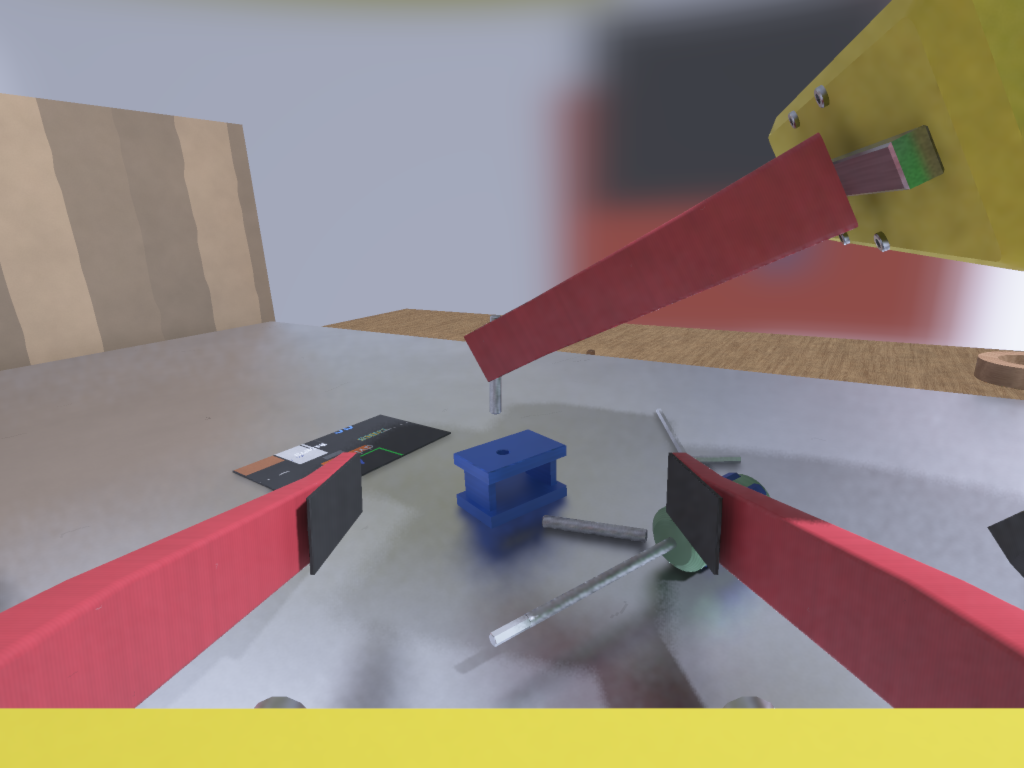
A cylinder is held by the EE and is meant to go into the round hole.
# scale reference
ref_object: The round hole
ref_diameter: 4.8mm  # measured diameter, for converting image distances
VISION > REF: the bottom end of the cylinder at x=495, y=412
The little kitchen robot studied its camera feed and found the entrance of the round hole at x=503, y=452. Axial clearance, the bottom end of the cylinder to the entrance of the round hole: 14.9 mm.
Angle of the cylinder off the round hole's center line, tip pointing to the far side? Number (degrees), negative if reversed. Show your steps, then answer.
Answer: Tip at x=495, y=412
30 mm back along its center line: x=495, y=331
If it were straight, that would be at x=491, y=331
The difference has a component of 0.1 px to the near side
At about 0.54 px/mm, that's 0.1 / 0.54 = 0.2 mm
Its rear end leans asin(0.2 / 30) = 0° that way
Answer: 0

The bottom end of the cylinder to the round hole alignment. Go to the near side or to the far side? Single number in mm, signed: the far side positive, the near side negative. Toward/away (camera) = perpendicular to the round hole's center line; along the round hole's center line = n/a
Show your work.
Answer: Tip at x=495, y=412, round hole at x=503, y=452
Gap along the axis ≈ 14.9 mm
Pushed straight in, it lands at x=497, y=450
Its miss has a component of 1.9 px to the far side
Scale that way ≈ 1.08 px/mm
Offset = 1.9 / 1.08 = 1.8 mm
Answer: -1.8

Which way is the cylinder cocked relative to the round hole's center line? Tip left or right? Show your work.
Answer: Tip at x=495, y=412
30 mm back along its center line: x=495, y=331
If it were straight, that would be at x=491, y=331
The difference has a component of 4.6 px right
At about 2.88 px/mm, that's 4.6 / 2.88 = 1.6 mm
Its rear end leans asin(1.6 / 30) = 3° that way, so its tip points left
Answer: Left
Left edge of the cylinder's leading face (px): x=489, y=412
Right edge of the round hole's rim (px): x=509, y=451
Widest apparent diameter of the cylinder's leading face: 12 px
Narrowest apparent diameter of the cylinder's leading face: 4 px
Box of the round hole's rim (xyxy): [496, 449, 509, 454]
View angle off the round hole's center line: 66°
